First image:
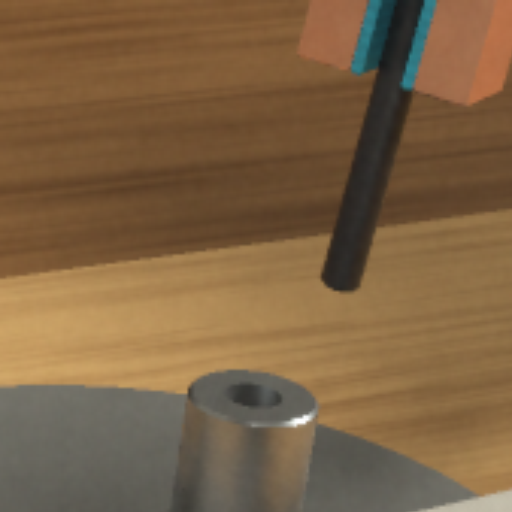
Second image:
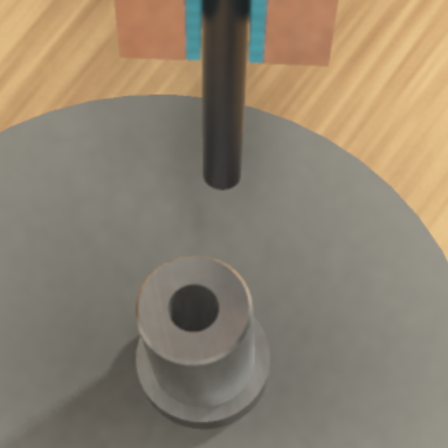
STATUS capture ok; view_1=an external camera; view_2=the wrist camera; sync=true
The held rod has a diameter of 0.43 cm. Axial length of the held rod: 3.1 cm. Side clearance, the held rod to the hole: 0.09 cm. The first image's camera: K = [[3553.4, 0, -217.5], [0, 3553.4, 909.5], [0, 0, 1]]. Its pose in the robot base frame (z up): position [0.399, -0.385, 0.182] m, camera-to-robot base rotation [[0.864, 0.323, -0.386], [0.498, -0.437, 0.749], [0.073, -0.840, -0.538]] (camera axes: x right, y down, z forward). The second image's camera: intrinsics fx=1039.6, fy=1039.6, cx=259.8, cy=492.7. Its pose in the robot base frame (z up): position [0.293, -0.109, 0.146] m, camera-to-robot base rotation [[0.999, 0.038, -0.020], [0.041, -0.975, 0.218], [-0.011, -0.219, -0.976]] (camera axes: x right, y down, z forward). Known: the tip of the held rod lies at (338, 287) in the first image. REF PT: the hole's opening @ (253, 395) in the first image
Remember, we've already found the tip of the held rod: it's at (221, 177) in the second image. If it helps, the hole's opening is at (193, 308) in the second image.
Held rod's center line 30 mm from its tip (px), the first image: (417, 3)
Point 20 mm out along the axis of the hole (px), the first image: (282, 213)
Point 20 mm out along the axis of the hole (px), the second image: (178, 227)
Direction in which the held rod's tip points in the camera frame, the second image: [-0.05, 0.36, 0.93]
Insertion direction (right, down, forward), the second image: [0.01, 0.22, 0.98]
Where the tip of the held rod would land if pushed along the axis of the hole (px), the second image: (225, 216)
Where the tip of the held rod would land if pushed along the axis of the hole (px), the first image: (325, 367)

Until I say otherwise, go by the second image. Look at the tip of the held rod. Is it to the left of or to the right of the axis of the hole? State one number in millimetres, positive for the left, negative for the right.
-5.1

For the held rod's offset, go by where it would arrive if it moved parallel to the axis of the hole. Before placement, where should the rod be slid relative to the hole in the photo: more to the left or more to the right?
It should be slid more to the left.

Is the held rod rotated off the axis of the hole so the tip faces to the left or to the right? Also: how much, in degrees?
Left, 5 degrees

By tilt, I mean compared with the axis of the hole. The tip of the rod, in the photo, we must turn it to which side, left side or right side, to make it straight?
right

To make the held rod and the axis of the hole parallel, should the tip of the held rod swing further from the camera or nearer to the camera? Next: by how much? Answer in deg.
Further, 8 degrees

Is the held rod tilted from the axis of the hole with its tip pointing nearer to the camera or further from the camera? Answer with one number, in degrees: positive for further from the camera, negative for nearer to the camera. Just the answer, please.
-8

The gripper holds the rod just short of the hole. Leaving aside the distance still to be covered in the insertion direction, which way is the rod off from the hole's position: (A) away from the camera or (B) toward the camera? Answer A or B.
A

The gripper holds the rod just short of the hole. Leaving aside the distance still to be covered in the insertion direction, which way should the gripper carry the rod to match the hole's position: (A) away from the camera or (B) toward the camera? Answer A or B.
B
